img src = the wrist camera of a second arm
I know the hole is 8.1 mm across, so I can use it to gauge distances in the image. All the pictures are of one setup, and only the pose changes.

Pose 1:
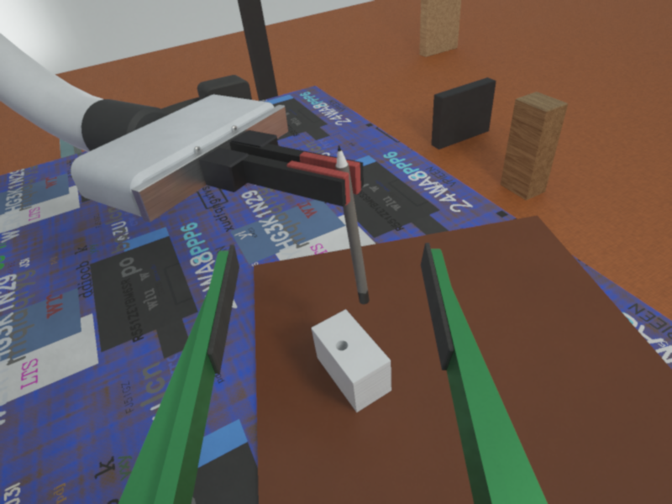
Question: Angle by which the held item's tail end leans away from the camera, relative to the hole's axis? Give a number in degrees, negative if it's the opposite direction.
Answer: +3
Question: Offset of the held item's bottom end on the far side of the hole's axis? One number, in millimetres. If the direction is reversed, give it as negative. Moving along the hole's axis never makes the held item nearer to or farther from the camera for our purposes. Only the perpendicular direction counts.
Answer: +28.8
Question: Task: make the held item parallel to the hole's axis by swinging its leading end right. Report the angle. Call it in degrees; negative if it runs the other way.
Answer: -3

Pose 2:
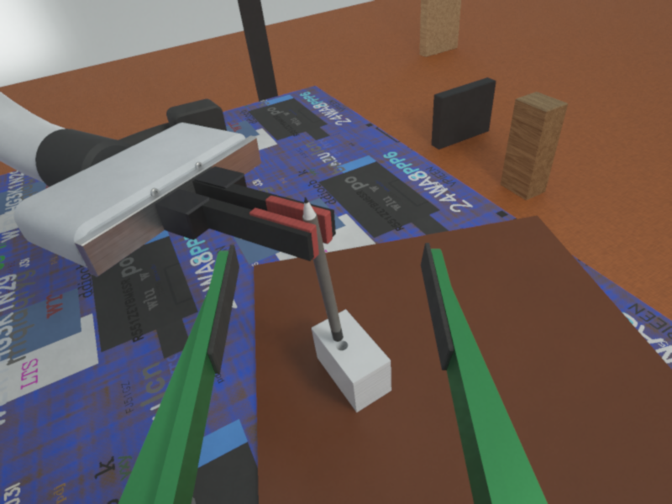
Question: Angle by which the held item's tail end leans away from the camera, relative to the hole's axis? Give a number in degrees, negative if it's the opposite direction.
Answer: -4
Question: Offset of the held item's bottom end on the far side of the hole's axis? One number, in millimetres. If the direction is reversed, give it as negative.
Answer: +4.1
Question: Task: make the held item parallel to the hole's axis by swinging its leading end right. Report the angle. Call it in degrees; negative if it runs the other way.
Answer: -3

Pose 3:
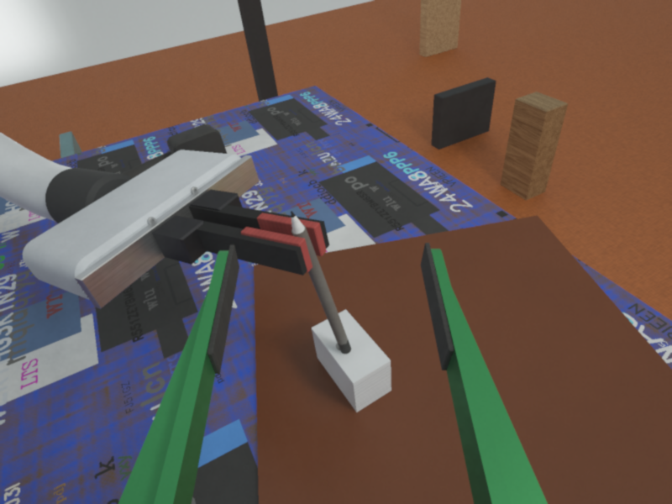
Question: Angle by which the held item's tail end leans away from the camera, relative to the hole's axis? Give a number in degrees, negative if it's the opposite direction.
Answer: -2
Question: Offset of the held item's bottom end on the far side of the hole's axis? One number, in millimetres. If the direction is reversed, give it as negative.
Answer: -4.5
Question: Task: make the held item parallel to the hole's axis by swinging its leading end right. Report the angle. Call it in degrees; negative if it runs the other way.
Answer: -8

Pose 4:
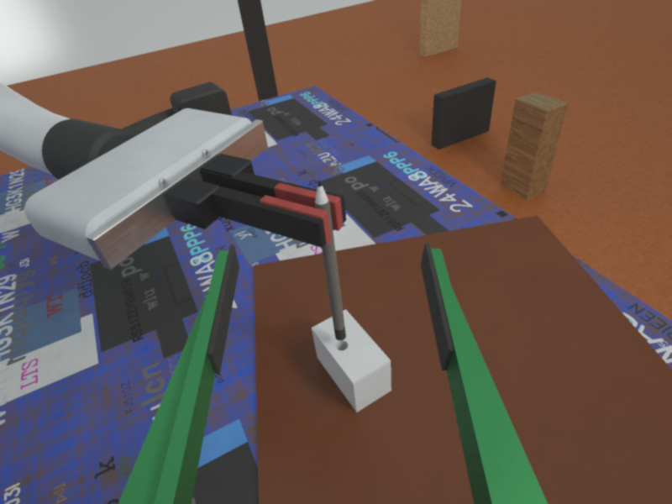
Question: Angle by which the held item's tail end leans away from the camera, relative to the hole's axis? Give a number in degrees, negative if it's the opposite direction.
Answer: 0
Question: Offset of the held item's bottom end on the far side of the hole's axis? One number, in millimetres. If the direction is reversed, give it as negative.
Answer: 0.0
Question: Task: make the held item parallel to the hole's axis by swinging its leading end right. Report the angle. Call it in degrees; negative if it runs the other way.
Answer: 0
